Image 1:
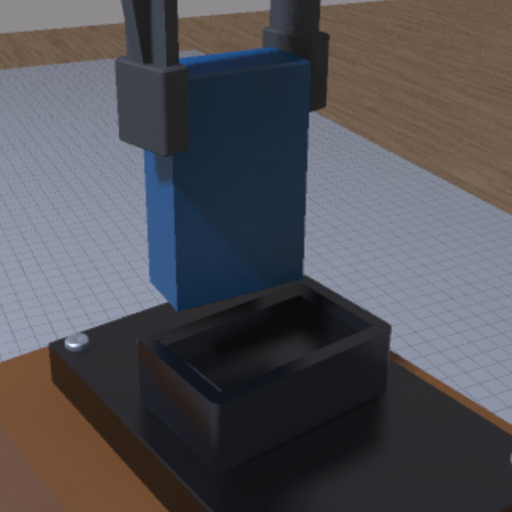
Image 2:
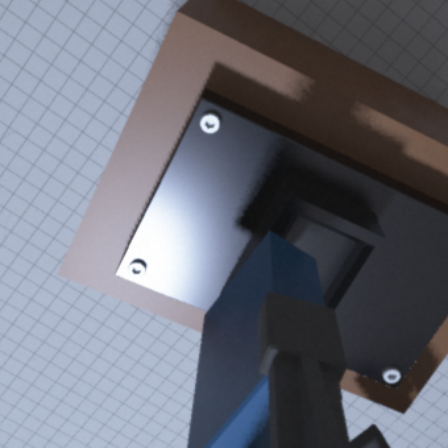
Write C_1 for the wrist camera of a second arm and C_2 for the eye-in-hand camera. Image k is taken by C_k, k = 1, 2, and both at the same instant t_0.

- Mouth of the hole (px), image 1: [265, 330]
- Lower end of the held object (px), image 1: [226, 282]
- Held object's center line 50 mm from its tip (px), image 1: [225, 67]
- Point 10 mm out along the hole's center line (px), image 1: [265, 291]
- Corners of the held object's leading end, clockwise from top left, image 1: [153, 284], [268, 256], [299, 280], [178, 311]
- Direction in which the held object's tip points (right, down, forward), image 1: [0.00, 0.92, 0.40]
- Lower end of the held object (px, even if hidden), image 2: [259, 285]
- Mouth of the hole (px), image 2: [300, 286]
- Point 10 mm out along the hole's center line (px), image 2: [303, 307]
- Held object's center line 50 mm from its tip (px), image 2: [261, 433]
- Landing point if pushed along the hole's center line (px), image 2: [259, 272]
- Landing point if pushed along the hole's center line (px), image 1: [226, 308]

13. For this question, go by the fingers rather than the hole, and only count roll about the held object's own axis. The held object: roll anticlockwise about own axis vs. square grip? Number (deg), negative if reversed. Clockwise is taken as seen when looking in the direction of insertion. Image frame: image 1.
-16

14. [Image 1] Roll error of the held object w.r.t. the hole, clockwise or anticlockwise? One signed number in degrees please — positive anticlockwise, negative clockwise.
-8

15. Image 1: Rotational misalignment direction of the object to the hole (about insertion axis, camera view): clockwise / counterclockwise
clockwise

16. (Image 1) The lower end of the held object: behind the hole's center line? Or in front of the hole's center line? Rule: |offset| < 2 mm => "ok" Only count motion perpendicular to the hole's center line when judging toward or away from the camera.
Behind

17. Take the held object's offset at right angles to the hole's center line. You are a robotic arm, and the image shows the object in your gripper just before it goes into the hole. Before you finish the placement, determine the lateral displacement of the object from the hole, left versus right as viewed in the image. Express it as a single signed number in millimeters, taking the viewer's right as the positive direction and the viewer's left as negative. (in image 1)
-8.7 mm

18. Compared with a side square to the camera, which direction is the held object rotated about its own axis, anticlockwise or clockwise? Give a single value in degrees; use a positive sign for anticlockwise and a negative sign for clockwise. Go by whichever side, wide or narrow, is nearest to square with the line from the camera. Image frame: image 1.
27
